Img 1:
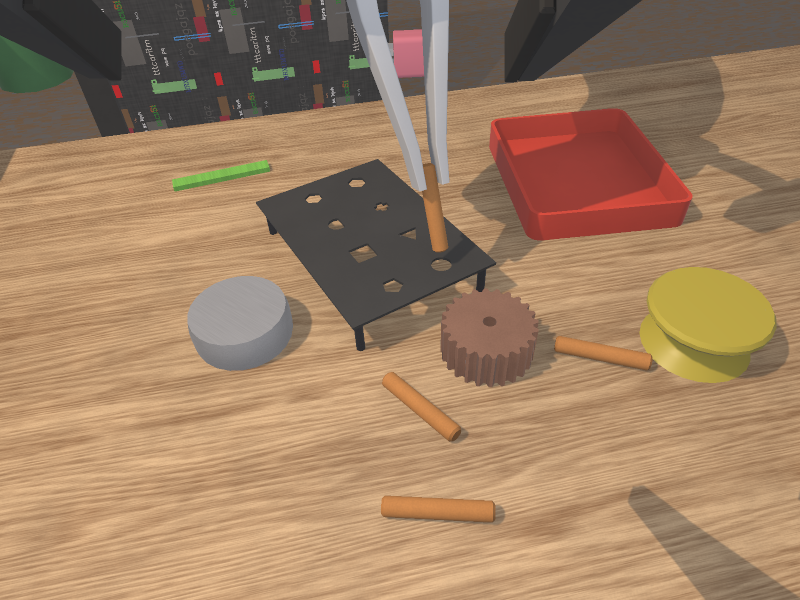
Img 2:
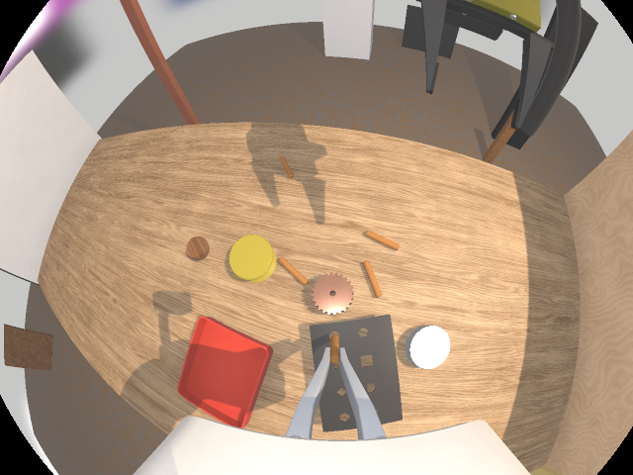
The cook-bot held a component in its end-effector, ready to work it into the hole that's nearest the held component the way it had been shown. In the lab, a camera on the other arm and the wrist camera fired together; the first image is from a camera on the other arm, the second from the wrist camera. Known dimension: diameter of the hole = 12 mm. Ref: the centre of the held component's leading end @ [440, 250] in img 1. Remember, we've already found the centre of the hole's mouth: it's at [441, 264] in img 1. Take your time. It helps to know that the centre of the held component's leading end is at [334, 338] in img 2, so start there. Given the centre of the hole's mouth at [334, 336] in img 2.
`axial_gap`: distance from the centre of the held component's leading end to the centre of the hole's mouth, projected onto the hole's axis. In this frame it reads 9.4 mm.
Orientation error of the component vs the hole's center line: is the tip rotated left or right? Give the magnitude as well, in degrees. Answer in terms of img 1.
10.3 degrees right

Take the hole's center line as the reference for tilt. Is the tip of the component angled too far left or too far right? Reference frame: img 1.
Too far right

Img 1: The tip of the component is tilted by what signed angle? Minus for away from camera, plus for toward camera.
+17.4°

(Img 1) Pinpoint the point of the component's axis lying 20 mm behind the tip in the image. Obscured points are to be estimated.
[434, 216]

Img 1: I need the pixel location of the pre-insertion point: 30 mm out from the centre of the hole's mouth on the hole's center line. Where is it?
[442, 221]

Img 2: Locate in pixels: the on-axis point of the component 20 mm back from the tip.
[334, 346]

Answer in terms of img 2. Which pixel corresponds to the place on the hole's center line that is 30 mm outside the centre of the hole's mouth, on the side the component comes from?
[334, 338]

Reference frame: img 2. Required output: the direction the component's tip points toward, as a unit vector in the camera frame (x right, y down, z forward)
[0.03, 0.04, 1.00]

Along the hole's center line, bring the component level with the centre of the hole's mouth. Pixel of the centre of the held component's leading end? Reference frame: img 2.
[334, 337]

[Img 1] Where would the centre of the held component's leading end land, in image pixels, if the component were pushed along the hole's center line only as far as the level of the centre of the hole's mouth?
[440, 262]

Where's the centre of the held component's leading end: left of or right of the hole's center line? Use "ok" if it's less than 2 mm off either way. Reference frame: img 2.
ok
